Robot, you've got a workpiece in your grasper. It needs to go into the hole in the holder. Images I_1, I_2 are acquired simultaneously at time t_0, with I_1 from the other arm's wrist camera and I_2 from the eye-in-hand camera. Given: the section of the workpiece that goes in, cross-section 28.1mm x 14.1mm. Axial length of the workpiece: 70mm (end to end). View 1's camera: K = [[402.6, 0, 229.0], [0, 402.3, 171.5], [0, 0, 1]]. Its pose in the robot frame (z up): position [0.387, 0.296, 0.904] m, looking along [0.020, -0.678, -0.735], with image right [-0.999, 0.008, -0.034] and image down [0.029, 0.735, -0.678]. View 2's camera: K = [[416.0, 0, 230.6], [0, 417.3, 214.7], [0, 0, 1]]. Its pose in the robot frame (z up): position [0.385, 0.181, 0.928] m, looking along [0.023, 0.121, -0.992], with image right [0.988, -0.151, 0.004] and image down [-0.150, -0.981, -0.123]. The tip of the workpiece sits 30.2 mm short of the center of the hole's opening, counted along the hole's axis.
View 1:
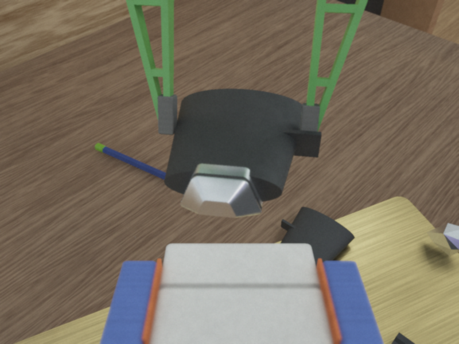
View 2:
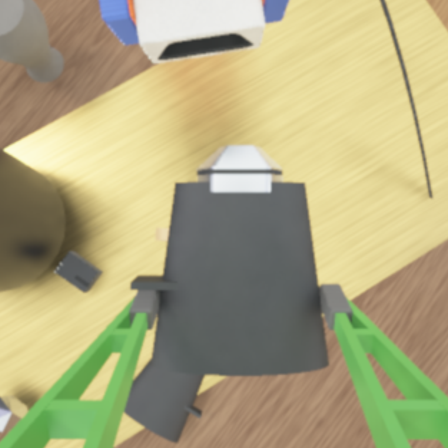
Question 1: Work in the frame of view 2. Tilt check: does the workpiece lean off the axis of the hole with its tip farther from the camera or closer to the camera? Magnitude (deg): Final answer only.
2° farther

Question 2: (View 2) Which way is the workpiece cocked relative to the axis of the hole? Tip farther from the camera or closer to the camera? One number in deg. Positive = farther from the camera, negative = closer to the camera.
2

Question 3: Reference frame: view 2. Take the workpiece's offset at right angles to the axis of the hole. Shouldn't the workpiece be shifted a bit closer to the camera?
Yes

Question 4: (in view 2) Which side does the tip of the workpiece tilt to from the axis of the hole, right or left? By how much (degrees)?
8° right

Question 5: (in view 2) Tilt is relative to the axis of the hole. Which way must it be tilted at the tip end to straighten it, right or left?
left
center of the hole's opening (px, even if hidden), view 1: (238, 272)
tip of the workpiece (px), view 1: (216, 208)
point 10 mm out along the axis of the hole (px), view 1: (237, 243)
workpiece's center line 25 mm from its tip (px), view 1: (228, 163)
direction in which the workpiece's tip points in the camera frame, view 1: [-0.15, 0.59, -0.79]
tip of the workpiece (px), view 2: (240, 146)
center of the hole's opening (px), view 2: (204, 46)
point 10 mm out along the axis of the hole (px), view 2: (209, 80)
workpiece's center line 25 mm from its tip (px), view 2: (240, 226)
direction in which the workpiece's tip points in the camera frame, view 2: [0.00, -1.00, -0.06]
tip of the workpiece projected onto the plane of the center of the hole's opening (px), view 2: (225, 47)
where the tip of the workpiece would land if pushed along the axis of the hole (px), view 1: (213, 284)

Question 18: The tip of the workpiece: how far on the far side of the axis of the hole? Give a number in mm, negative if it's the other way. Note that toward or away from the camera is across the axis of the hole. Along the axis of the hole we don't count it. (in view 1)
4.6

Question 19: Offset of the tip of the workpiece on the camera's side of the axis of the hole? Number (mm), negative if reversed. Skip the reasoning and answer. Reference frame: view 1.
-4.6
